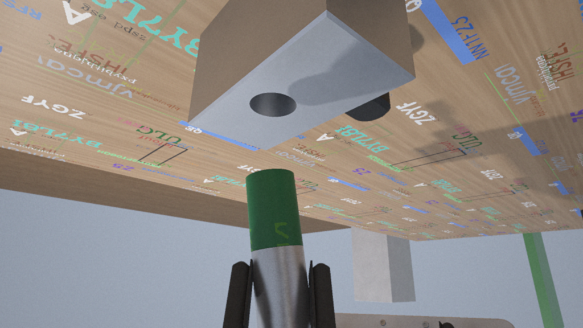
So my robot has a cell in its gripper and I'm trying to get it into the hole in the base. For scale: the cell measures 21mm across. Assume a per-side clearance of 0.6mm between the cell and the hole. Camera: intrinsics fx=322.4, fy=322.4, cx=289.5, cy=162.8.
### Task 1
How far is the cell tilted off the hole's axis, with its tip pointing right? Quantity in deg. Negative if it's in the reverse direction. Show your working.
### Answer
Tip at (269, 176)
50 mm back along its center line: (282, 301)
If it were straight, that would be at (264, 302)
The difference has a component of 18.2 px right
At about 2.65 px/mm, that's 18.2 / 2.65 = 6.9 mm
Its rear end leans asin(6.9 / 50) = 8° that way, so its tip points left
So: -8
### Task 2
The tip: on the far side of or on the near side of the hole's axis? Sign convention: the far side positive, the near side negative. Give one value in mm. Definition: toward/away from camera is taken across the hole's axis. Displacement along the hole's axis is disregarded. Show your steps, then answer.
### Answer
Tip at (269, 176), hole at (273, 105)
Gap along the axis ≈ 35.0 mm
Pushed straight in, it lands at (272, 105)
Its miss has a component of 0.2 px to the near side
Scale that way ≈ 1.1 px/mm
Offset = 0.2 / 1.1 = 0.2 mm
So: -0.2
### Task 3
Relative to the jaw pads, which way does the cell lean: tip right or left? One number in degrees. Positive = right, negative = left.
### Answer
-8
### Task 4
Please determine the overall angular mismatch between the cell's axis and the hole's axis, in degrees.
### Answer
8°
